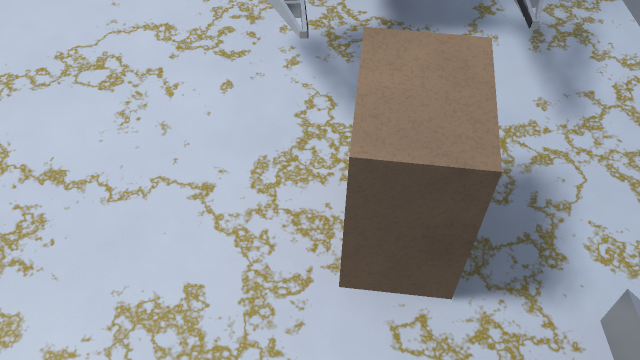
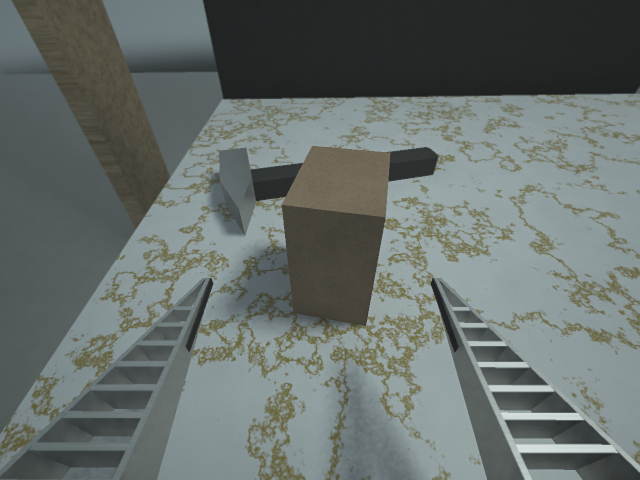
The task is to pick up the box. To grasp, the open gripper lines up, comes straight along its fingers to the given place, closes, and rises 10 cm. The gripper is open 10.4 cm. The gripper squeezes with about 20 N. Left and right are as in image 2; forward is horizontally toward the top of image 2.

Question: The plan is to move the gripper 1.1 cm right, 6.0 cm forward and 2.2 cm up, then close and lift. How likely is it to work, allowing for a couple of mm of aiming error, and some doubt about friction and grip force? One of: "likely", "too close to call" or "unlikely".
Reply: too close to call
